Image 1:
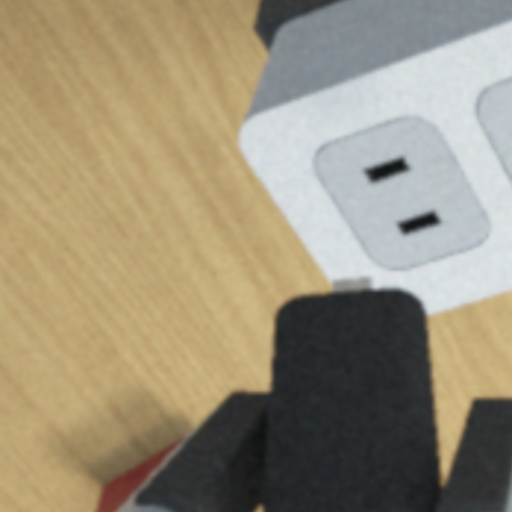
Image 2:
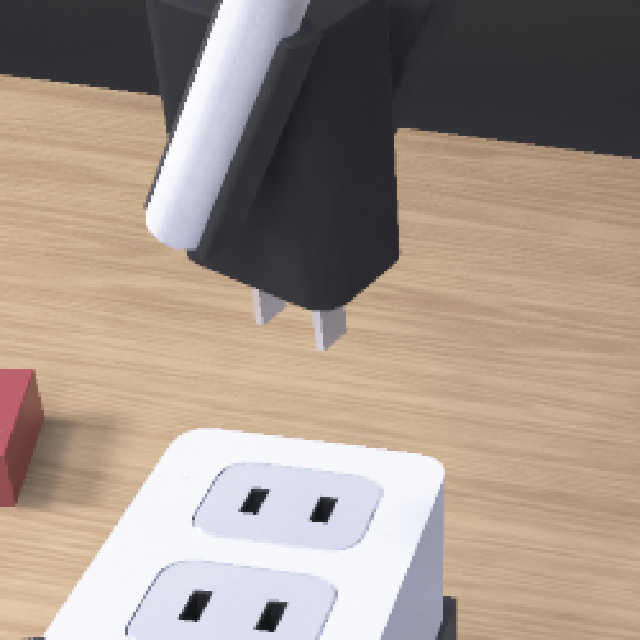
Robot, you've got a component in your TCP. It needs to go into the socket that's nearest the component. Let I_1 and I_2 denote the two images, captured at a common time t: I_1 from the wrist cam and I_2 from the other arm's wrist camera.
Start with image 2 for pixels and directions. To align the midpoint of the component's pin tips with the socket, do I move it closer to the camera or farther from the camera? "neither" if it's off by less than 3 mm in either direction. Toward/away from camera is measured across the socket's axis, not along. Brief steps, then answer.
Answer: Image 2: tip at x=301, y=329, socket at x=289, y=505
Image 1: tip at x=356, y=312, socket at x=403, y=197
Let g be the gap along the axis, d the offset away from image 2's camera, and s the offset to the right in image 2
s ≈ 3.5 mm
In image 2 it looks 29.2 mm out along the axis: 0.83 g + 0.55 d = 29.2
In image 1 it looks -3.9 mm across the axis (right is positive): -0.6 d - 0.8 s = -3.9
Solving: g = 34.0 mm, d = 1.8 mm
Answer: neither

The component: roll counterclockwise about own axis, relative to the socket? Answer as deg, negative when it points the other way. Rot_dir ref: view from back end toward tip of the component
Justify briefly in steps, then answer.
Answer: Across its tip, its midline runs from x=267, y=315 to x=335, y=343
Matched to the socket, that would run from x=260, y=324 to x=342, y=334
So it's rolled about 22° clockwise
Answer: -22

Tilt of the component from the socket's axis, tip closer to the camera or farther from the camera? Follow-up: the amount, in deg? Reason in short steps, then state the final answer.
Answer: If it were straight, the component would be seen about 62° from end-on
It's seen about 53° from end-on
Its back end leans 62 - 53 = 9° closer to the camera, so its tip points farther from the camera
Answer: 9 degrees farther

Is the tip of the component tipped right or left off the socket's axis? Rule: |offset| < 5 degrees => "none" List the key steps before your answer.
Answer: Tip at x=301, y=329
30 mm back along its center line: x=284, y=173
If it were straight, that would be at x=293, y=158
The difference has a component of 9.9 px left
At about 6.49 px/mm, that's 9.9 / 6.49 = 1.5 mm
Its back end leans asin(1.5 / 30) = 3° that way, so its tip points right
Answer: none

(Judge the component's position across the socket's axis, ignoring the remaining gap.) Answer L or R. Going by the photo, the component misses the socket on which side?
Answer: R
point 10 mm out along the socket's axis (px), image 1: x=396, y=230
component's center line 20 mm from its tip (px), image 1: x=358, y=392
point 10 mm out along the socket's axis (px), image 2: x=286, y=457
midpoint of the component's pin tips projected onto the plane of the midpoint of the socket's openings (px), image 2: x=308, y=498
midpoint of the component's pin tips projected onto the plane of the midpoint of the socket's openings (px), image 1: x=382, y=189

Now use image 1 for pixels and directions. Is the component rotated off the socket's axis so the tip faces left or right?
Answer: left

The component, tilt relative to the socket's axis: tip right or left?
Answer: left

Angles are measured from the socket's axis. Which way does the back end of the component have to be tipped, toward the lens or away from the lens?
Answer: Away from the lens

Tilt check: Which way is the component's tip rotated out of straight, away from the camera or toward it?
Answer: The tip is rotated 6° away from the camera.
